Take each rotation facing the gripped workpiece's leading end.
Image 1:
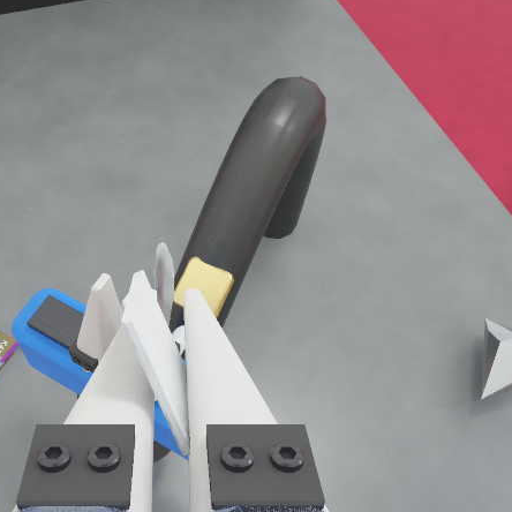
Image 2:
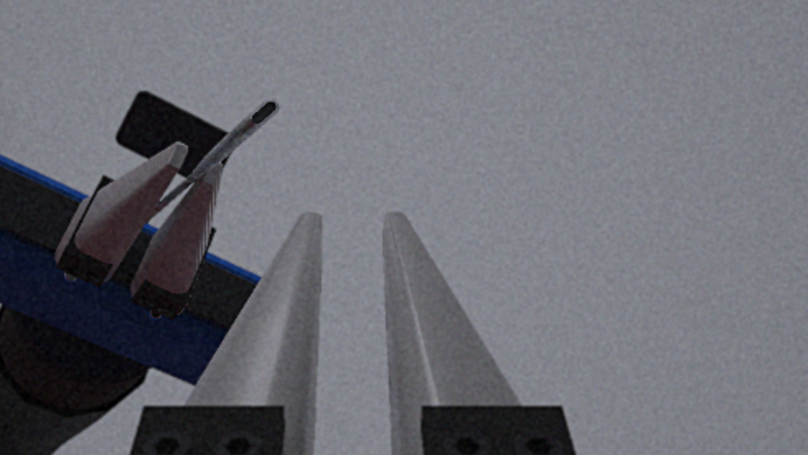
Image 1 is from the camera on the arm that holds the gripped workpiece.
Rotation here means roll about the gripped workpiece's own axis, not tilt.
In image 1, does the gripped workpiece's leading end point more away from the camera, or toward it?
Away

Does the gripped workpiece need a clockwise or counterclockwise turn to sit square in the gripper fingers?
Counterclockwise
